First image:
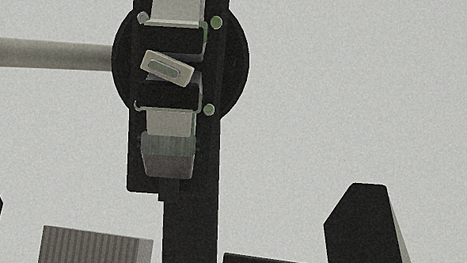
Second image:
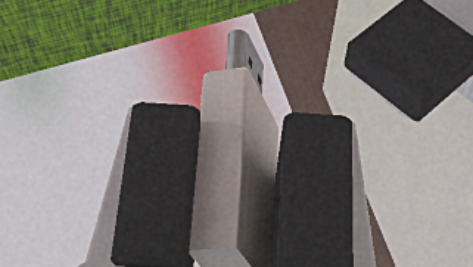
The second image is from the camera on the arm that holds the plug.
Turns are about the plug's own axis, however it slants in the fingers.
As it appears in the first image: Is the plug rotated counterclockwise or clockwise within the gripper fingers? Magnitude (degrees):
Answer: Clockwise, 19°

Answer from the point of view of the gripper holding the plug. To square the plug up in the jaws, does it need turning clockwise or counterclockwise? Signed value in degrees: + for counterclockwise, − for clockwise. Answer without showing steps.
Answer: -19
